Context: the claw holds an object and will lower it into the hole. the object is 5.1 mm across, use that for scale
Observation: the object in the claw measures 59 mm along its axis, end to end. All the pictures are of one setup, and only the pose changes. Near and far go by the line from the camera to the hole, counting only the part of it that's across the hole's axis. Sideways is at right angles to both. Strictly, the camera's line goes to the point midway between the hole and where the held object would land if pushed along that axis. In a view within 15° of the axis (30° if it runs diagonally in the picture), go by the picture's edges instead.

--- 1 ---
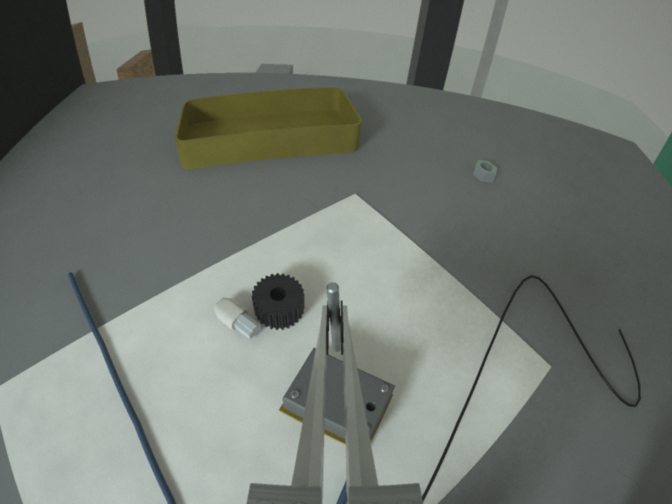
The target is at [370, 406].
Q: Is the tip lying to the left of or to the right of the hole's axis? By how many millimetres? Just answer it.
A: left, 29 mm

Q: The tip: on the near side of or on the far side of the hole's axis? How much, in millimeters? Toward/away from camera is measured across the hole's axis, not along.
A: far side, 18 mm

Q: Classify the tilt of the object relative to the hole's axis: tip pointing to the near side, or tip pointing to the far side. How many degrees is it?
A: far side, 2 deg
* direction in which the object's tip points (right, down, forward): [0.04, 0.65, 0.76]
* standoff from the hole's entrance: 25 mm

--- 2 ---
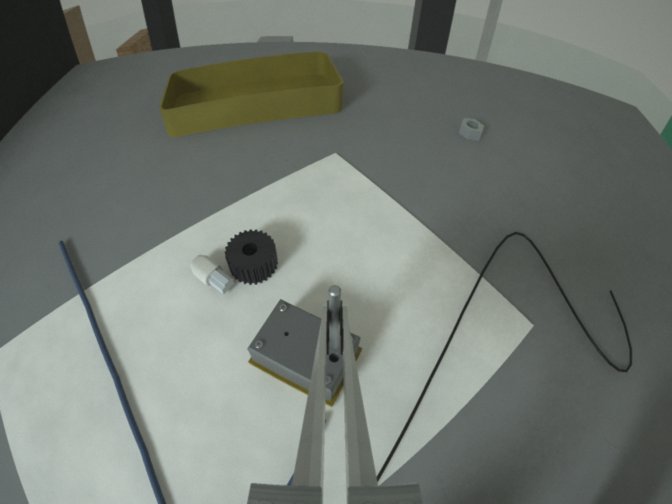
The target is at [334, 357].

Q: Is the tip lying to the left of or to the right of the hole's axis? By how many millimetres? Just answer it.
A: 0 mm

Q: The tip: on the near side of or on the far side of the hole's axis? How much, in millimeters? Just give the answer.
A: far side, 3 mm

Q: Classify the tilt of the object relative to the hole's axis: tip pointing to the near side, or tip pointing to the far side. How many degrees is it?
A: near side, 1 deg
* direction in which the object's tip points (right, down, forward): [0.00, 0.60, 0.80]
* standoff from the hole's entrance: 12 mm

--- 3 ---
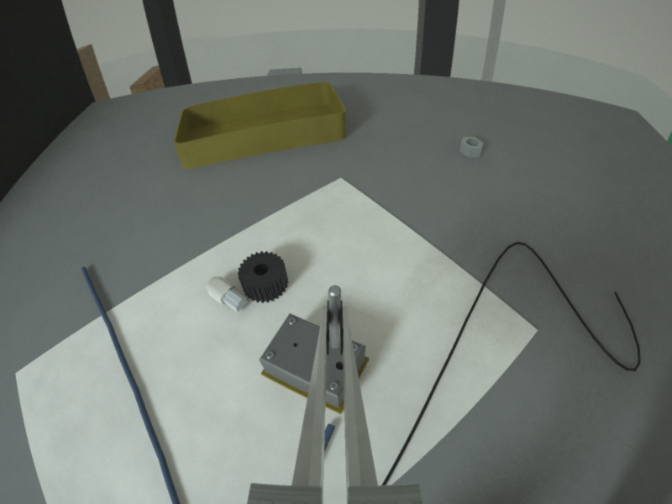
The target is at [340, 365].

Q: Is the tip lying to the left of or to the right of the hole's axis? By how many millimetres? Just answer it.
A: left, 3 mm

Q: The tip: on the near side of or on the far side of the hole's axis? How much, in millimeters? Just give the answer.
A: far side, 2 mm

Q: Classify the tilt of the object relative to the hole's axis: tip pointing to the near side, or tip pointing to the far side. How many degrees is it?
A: far side, 4 deg
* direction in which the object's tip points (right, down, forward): [0.00, 0.60, 0.80]
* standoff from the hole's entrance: 26 mm

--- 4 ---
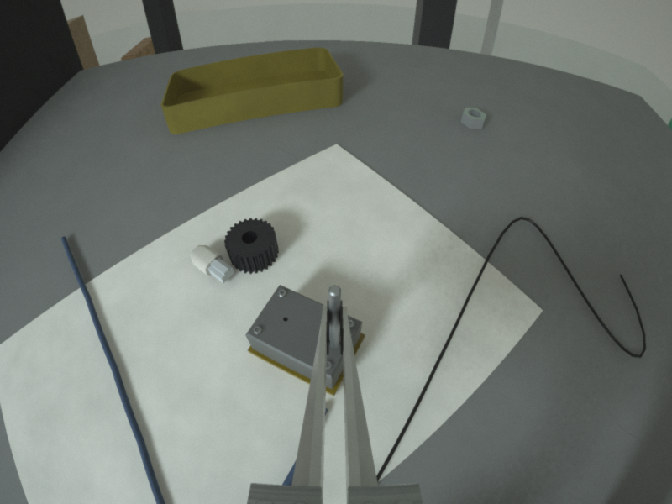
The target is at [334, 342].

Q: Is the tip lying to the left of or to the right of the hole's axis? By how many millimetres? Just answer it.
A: 0 mm

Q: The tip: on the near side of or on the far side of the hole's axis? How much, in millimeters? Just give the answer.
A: near side, 2 mm

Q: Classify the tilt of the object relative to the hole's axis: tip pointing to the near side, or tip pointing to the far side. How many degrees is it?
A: 0 deg
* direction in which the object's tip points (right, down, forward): [0.00, 0.60, 0.80]
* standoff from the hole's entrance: 1 mm

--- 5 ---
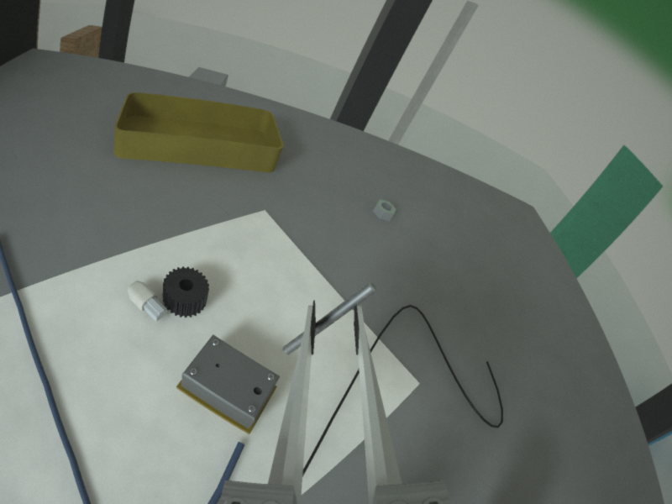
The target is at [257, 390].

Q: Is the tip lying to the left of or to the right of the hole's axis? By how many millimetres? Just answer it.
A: right, 2 mm

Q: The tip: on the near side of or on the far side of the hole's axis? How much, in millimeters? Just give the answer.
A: near side, 3 mm

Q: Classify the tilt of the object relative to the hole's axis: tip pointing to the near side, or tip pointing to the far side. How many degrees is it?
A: near side, 18 deg
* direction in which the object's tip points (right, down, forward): [-0.71, 0.60, 0.37]
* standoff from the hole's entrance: 67 mm

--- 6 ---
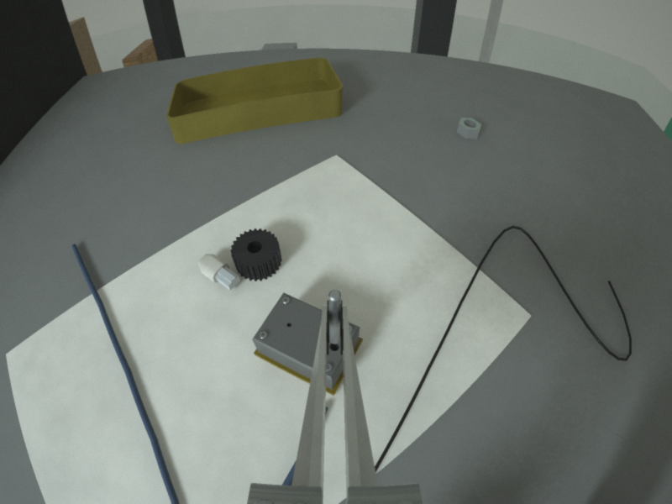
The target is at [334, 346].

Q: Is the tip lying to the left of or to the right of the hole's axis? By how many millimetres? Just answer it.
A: 0 mm

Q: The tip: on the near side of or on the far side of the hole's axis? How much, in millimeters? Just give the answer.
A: near side, 4 mm

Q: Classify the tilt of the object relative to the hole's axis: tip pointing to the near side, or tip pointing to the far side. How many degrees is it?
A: far side, 5 deg
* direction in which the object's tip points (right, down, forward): [0.00, 0.53, 0.85]
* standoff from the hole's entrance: 19 mm

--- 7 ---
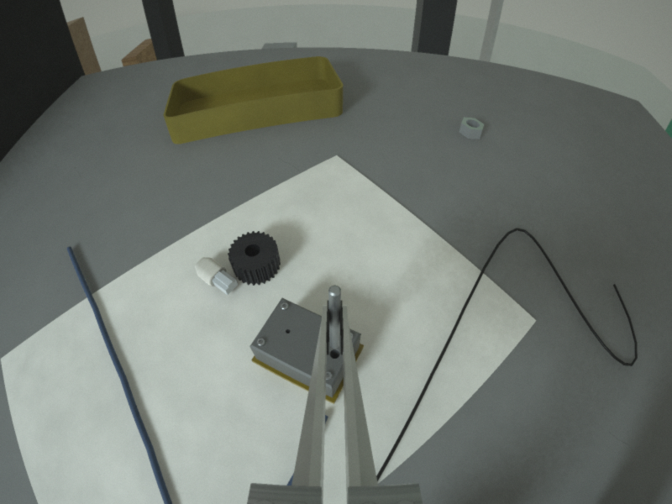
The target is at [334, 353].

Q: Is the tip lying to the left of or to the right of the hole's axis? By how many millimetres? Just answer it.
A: 0 mm

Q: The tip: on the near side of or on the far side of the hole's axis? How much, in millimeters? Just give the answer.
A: 0 mm

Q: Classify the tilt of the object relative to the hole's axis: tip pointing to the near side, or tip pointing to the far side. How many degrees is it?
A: 0 deg
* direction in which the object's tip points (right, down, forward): [0.00, 0.60, 0.80]
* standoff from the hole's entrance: 14 mm

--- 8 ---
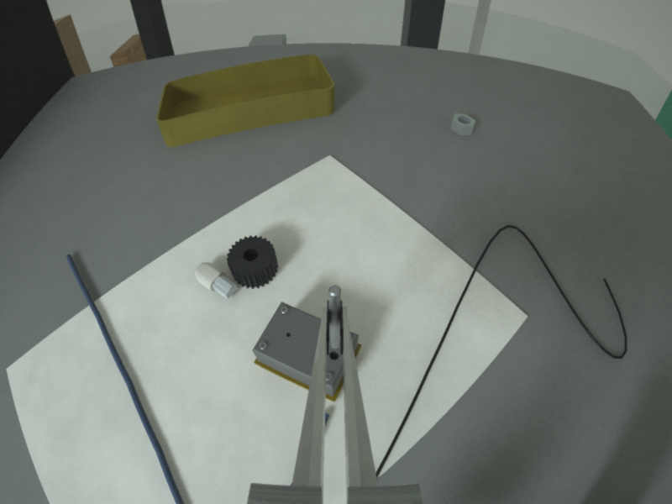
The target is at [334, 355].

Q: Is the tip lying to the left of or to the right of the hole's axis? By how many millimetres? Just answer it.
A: 0 mm

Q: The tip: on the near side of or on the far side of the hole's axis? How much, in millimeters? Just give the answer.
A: near side, 2 mm

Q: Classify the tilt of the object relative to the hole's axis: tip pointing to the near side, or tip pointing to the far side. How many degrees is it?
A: near side, 2 deg
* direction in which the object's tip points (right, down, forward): [0.00, 0.60, 0.80]
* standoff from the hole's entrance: 23 mm
